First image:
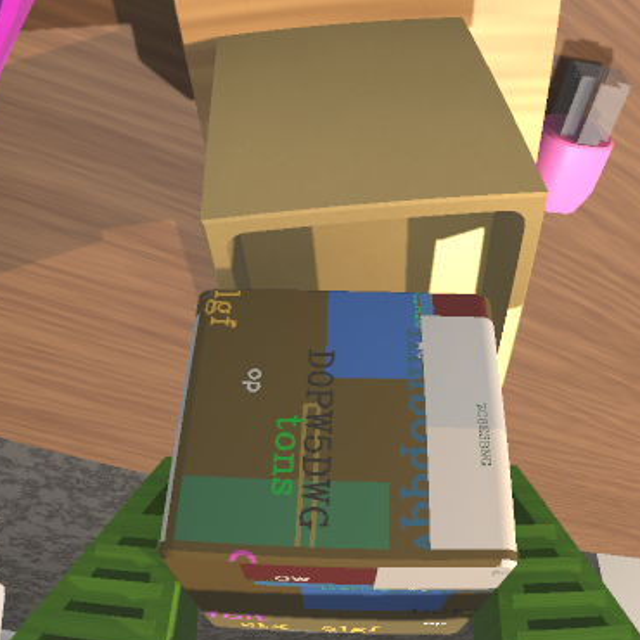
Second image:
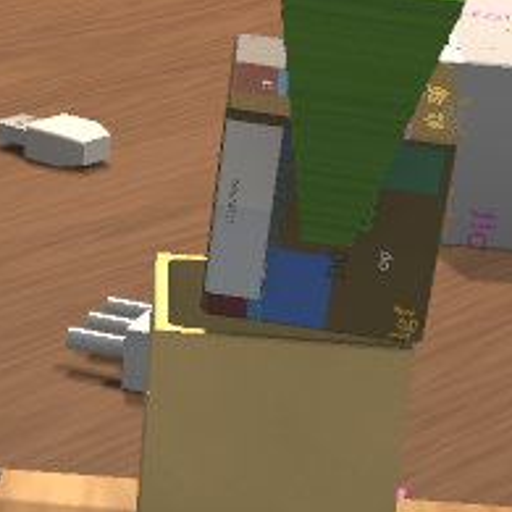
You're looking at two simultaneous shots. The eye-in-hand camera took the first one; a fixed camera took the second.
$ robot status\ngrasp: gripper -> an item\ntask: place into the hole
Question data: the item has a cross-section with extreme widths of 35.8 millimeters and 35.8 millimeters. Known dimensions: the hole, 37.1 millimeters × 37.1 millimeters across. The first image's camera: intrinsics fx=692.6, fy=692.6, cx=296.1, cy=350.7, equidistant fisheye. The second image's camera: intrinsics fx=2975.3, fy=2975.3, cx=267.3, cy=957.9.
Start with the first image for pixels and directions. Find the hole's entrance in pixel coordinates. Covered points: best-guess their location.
(379, 318)
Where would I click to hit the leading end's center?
(343, 368)
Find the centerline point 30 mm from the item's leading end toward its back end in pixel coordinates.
(337, 578)
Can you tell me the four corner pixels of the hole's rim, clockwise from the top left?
(223, 235), (528, 209), (491, 381), (263, 402)
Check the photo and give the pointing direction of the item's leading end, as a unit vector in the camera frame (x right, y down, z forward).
[0.06, -0.83, 0.56]
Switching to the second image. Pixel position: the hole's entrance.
(280, 299)
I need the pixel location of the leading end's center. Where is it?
(313, 285)
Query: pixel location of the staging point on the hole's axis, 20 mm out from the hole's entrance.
(291, 179)
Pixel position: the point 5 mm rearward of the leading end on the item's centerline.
(317, 256)
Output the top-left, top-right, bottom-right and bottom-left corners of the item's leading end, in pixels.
(213, 230), (417, 259), (419, 344), (202, 313)
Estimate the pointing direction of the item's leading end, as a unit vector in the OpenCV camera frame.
[-0.13, 0.80, 0.58]
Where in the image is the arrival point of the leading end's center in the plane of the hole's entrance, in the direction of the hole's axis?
(310, 312)
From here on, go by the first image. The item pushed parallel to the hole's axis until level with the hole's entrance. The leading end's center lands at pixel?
(340, 343)
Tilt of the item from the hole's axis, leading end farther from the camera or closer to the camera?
closer
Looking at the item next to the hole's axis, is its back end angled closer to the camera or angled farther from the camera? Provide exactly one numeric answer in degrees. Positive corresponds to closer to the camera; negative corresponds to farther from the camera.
-2
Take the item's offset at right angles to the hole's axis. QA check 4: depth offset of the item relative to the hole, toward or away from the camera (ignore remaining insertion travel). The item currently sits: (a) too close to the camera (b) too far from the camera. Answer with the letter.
b
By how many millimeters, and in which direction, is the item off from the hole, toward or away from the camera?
4.5 mm away from the camera
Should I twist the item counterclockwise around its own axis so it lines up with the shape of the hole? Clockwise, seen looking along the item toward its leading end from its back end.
yes
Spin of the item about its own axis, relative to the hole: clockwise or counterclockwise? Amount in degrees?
clockwise, 3 degrees
